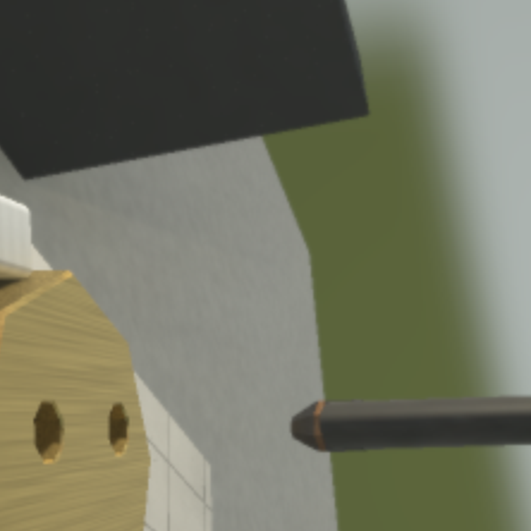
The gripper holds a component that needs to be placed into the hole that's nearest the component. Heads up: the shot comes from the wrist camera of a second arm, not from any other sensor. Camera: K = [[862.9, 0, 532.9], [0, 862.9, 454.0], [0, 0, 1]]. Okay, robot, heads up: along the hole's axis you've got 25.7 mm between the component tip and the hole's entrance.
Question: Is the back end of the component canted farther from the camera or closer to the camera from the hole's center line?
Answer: closer
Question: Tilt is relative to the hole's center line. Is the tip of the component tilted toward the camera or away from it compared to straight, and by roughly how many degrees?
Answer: Away from the camera, 8°
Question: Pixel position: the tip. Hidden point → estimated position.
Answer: x=294, y=427
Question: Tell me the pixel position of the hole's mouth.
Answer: x=49, y=432
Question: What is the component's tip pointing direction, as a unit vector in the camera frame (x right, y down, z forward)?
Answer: [-1.00, 0.03, 0.06]
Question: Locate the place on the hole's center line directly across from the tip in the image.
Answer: x=294, y=425
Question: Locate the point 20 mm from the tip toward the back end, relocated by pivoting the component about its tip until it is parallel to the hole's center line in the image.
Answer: x=476, y=422
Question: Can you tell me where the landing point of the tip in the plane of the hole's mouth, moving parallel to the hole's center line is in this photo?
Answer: x=50, y=434
